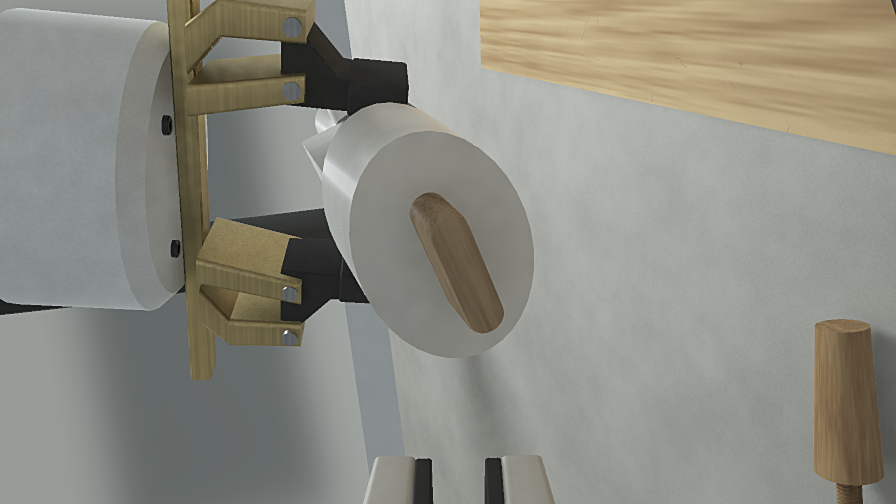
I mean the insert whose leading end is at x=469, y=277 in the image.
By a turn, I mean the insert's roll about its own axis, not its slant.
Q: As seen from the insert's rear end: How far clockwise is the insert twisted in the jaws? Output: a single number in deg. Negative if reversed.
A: 27

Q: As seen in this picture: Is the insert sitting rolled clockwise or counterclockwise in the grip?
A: Counterclockwise

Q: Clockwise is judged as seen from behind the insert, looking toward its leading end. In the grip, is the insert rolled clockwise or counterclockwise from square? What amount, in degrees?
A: Clockwise, 27 deg

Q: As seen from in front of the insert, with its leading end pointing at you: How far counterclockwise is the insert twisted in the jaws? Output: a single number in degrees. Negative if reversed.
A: 27
